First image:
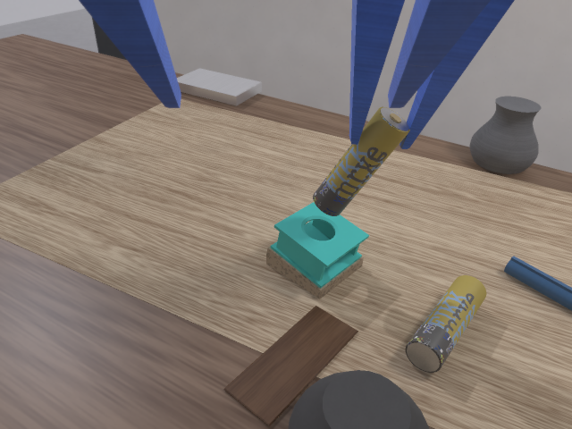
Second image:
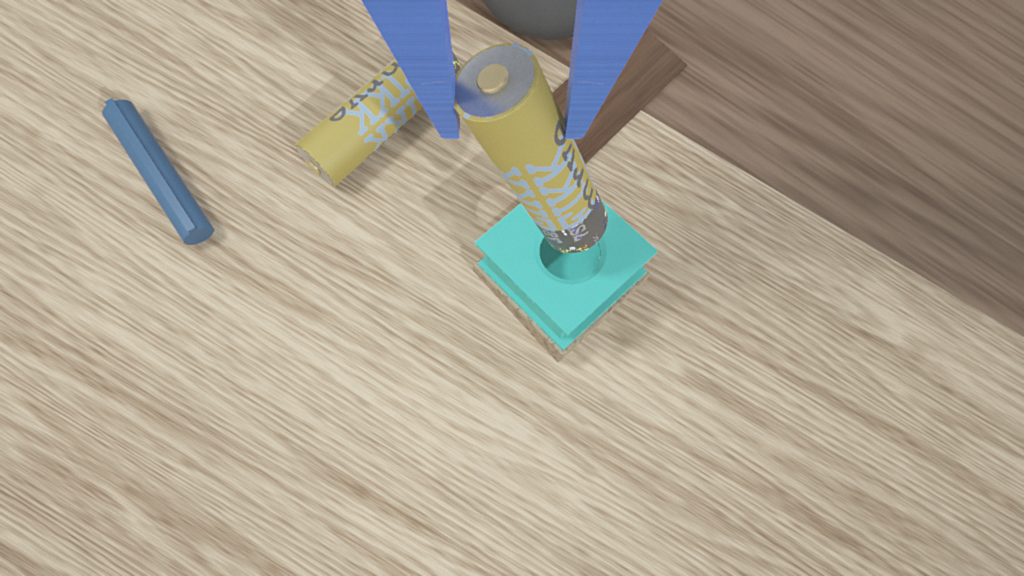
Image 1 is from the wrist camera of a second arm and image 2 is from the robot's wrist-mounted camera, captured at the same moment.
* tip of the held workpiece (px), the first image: x=326, y=204
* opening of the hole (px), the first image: x=320, y=228
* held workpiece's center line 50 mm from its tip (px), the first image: x=373, y=146
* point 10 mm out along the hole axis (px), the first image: x=323, y=217
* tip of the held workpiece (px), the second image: x=575, y=223
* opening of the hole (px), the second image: x=570, y=250
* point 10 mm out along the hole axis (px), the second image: x=572, y=238
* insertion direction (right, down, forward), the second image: [0.00, 0.34, 0.94]
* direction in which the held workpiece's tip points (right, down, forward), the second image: [0.35, 0.36, 0.87]
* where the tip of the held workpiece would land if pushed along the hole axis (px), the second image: x=569, y=250
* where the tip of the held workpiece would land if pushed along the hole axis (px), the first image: x=320, y=228
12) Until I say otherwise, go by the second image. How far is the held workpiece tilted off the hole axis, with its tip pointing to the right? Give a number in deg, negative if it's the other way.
20
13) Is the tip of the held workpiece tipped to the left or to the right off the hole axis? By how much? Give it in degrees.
right, 20°
